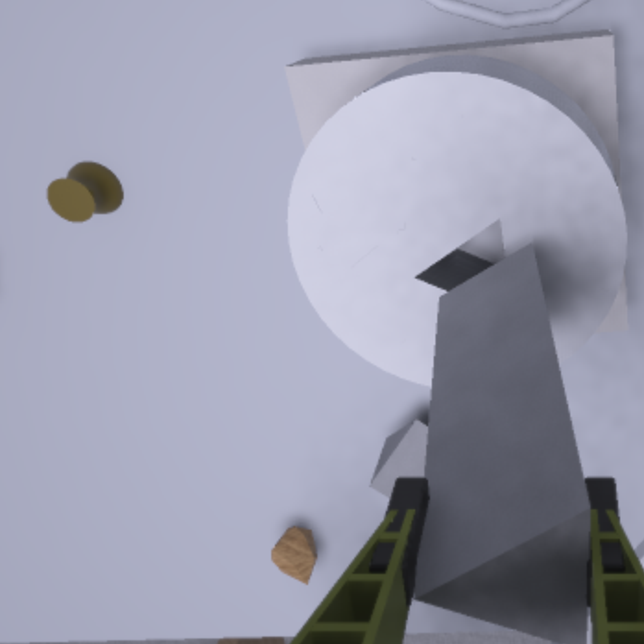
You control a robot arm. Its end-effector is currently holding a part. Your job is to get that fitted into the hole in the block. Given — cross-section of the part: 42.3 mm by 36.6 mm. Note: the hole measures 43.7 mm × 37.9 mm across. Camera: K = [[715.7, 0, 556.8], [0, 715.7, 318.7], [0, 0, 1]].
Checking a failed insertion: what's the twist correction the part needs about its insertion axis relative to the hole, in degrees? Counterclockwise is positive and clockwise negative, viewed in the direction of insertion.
5°
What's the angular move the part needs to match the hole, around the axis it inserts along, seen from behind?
5 degrees counterclockwise
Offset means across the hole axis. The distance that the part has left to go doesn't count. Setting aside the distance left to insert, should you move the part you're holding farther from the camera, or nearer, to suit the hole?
Nearer
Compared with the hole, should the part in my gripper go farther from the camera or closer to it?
It should go closer to the camera.
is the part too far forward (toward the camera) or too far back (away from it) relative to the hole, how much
too far back, 2.2 mm
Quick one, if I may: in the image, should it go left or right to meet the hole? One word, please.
left
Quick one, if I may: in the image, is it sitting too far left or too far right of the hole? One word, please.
right
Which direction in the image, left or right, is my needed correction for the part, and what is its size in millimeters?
Left, 11.9 mm
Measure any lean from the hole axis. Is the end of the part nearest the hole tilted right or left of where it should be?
left
